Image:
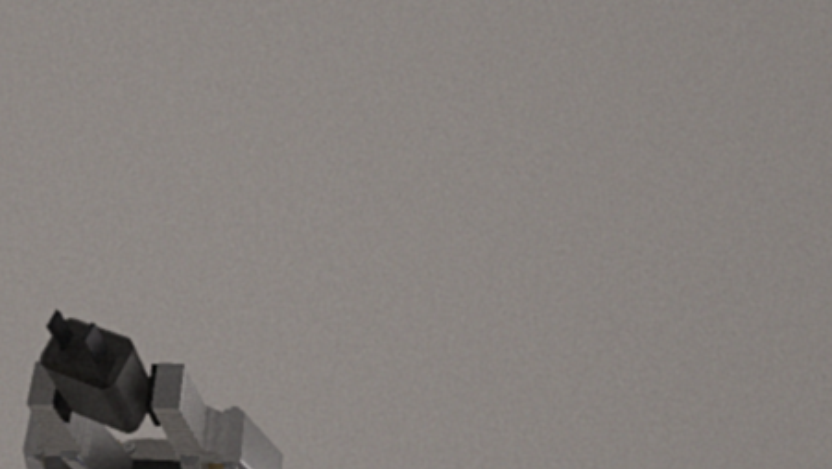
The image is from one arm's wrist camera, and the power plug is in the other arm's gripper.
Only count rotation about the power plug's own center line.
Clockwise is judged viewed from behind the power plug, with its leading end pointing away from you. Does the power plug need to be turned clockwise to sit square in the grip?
Yes

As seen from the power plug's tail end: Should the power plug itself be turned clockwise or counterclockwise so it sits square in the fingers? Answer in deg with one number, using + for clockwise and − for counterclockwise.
20

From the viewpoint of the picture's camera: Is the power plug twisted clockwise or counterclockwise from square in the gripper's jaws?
Clockwise
